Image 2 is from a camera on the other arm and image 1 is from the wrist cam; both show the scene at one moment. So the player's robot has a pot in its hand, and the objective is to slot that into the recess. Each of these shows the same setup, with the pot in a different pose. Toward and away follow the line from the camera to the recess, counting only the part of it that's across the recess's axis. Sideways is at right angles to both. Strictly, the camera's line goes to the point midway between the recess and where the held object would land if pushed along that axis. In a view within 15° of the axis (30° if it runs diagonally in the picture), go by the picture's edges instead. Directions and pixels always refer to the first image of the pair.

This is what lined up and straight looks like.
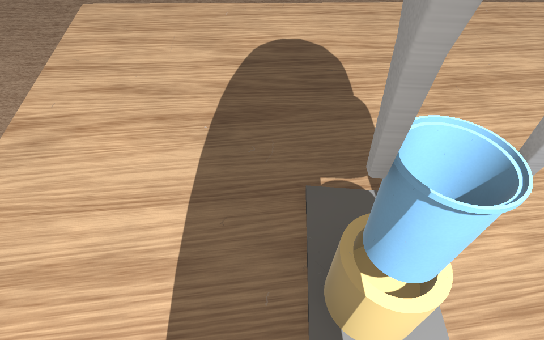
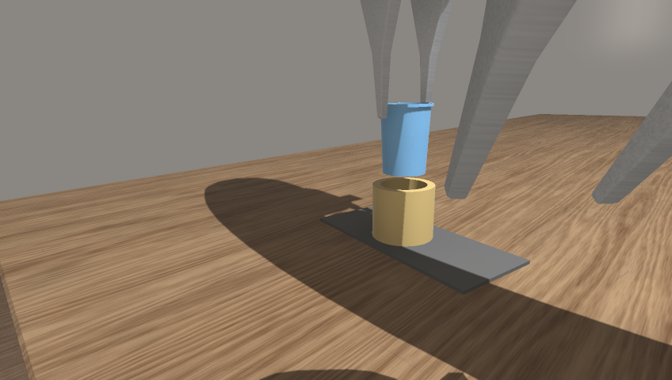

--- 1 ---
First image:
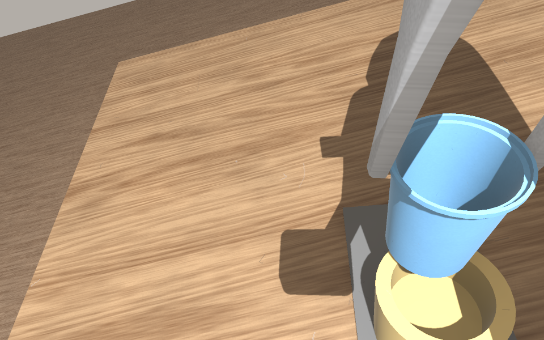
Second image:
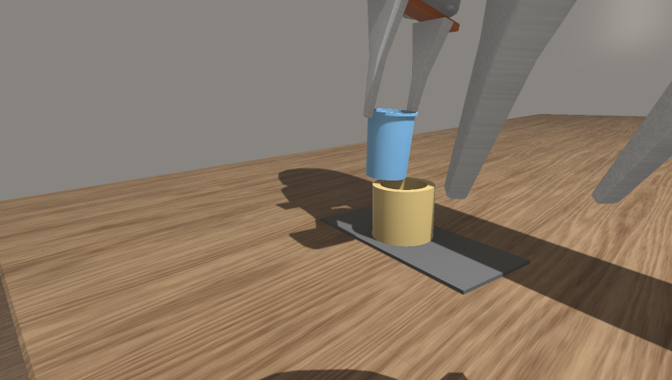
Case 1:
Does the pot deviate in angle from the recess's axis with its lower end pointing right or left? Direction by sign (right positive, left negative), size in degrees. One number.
-3.7
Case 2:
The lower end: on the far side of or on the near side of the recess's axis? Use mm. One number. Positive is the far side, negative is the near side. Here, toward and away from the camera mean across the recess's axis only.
+17.1
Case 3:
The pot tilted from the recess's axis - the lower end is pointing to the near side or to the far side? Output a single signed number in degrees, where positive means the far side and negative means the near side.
+2.5
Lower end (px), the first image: (426, 239)
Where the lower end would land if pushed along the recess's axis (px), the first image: (425, 244)
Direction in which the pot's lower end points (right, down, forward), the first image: [0.17, 0.64, 0.75]
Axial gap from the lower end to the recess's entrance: 3.5 mm

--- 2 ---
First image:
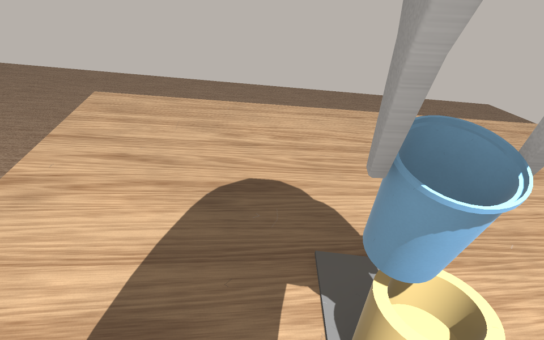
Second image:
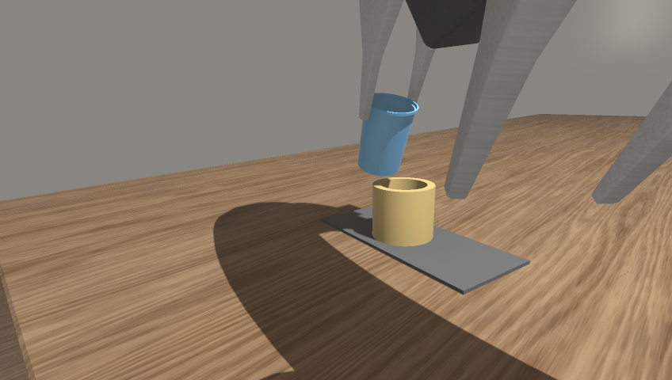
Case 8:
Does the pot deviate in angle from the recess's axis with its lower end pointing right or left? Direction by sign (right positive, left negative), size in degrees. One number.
-7.7
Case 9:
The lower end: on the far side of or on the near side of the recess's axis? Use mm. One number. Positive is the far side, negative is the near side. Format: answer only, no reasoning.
+7.4
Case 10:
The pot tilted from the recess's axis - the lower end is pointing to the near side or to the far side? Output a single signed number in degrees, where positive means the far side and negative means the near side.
+18.3
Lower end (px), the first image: (402, 245)
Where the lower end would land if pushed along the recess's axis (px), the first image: (392, 270)
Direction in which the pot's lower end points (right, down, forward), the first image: [-0.05, 0.69, 0.72]
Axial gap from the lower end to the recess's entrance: 13.2 mm
